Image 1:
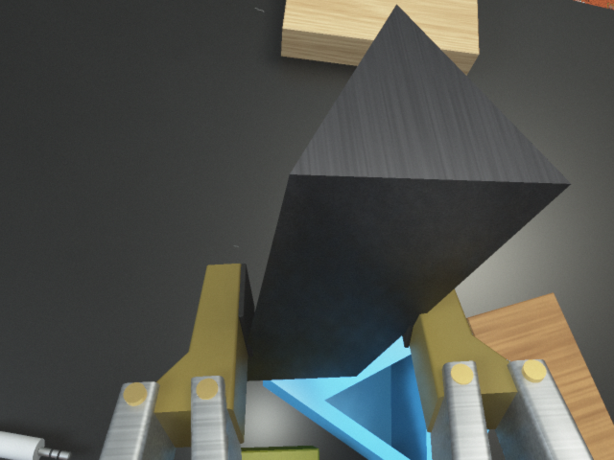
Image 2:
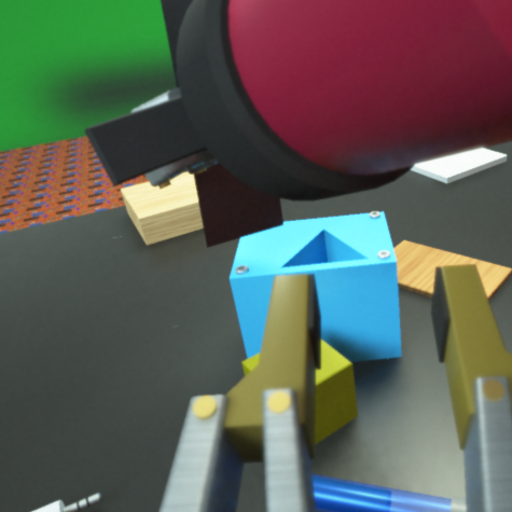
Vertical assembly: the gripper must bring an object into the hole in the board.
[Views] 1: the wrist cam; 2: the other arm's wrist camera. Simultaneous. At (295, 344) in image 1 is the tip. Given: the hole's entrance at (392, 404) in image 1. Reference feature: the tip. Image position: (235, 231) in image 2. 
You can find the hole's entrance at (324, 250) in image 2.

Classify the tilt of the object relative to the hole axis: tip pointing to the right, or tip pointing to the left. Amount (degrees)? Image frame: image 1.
5° left

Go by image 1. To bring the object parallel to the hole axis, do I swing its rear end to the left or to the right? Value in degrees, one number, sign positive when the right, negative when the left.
-5

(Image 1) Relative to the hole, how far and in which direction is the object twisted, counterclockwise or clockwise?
It's twisted 37° counterclockwise.

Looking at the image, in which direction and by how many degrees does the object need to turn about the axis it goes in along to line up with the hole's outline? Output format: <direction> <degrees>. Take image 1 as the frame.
clockwise 37
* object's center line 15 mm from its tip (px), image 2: (230, 201)
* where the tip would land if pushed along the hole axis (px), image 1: (292, 351)

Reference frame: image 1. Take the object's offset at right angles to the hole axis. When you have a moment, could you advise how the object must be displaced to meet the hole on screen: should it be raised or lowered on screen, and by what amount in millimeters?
Lowered, 19 mm

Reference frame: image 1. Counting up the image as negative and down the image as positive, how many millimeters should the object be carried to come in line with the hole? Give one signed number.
+19 mm
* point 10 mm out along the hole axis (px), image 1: (398, 403)

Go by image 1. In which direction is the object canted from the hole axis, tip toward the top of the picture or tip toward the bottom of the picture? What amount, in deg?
8° down
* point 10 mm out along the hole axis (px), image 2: (322, 233)
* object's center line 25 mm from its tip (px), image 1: (308, 321)
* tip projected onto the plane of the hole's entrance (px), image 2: (242, 263)

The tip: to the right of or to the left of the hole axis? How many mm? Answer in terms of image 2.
42 mm left

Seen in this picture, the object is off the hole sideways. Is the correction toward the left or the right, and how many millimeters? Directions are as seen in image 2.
Toward the right, 42 mm
